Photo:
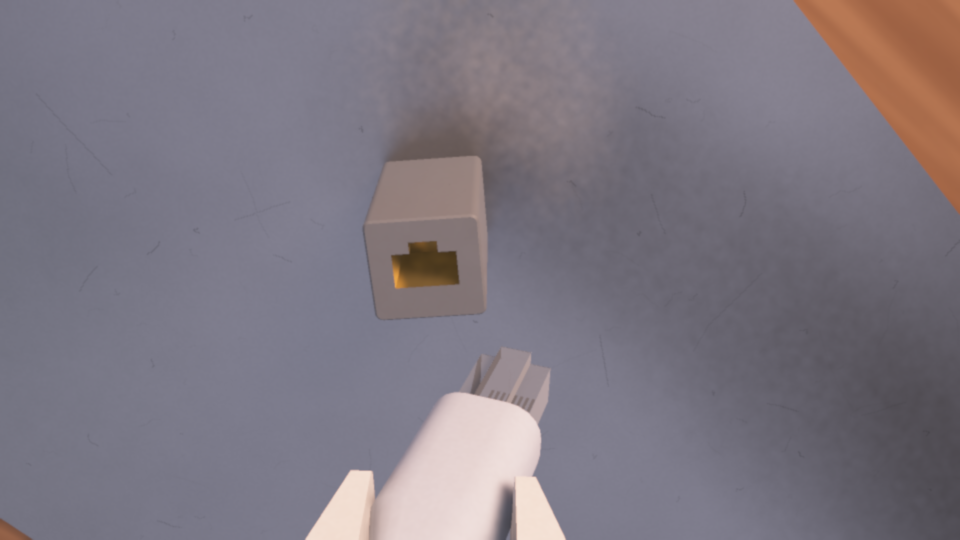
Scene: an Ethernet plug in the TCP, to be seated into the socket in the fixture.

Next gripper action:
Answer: Swing the Ethernet plug's back end 18° right and 3° closer to the camera, pivoting on its tip. Roll it 6° counterclockwise, as seen from its back end. Move the Ethernet plug 16.3 mm left and 8.0 mm closer to the camera. Then push it straight in.
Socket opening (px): (425, 269)
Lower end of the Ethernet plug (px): (515, 376)
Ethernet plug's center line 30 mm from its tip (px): (452, 499)
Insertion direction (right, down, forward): [0.02, -0.44, 0.90]
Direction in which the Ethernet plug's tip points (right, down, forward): [0.32, -0.45, 0.84]
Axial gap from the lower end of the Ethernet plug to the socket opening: 21.2 mm
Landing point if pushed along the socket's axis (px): (512, 313)
